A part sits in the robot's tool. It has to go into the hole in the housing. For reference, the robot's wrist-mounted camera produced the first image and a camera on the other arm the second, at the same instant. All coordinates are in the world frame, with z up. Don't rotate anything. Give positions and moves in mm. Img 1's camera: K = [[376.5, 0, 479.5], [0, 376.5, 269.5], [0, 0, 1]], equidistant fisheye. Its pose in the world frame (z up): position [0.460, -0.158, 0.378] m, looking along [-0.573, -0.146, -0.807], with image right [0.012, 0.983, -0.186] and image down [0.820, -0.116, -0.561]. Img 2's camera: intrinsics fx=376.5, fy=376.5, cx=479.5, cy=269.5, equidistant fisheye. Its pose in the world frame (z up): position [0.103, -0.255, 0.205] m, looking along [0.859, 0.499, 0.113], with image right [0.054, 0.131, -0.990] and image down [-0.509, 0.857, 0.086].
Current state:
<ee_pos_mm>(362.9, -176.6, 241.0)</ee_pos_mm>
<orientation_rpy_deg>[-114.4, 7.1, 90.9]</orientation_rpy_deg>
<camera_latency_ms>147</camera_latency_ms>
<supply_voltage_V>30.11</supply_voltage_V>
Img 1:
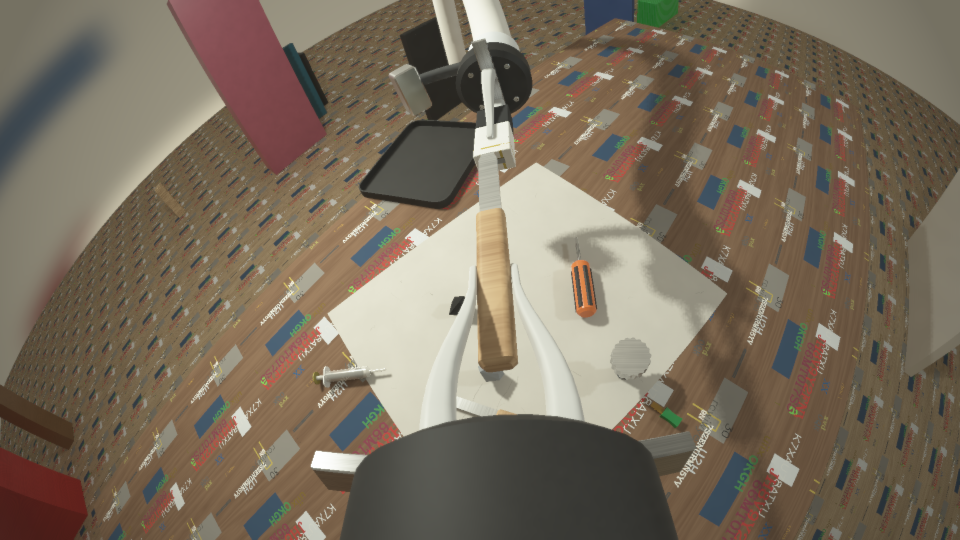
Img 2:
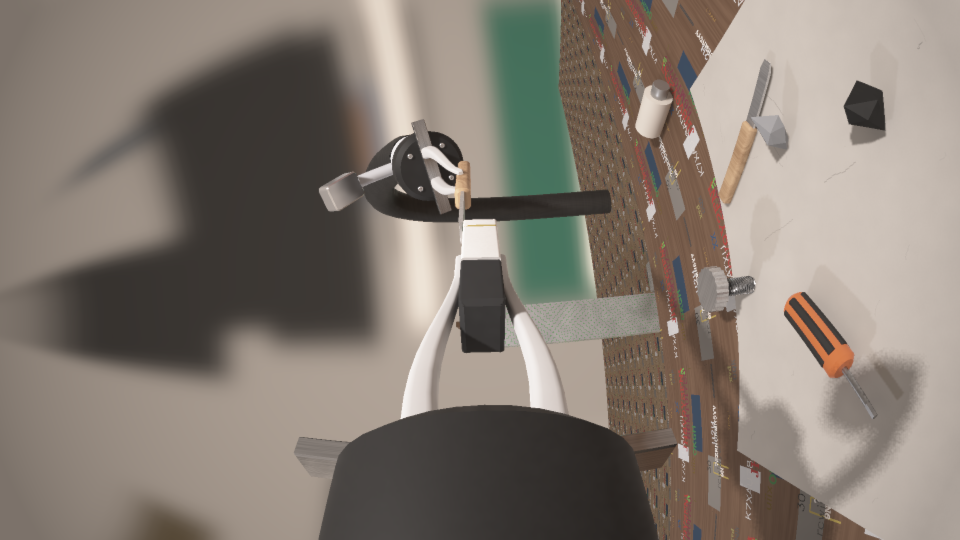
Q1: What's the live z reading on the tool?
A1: 241.0

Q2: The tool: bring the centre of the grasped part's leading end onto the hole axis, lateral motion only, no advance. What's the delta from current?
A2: (0.7, 3.1, -9.0)

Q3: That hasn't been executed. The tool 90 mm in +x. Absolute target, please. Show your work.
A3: Now at (362.9, -176.6, 241.0)
Move by (90.0, 0.0, 0.0)
x: 362.9 + 90.0 = 452.9
y: -176.6 + 0.0 = -176.6
z: 241.0 + 0.0 = 241.0
Answer: (452.9, -176.6, 241.0)
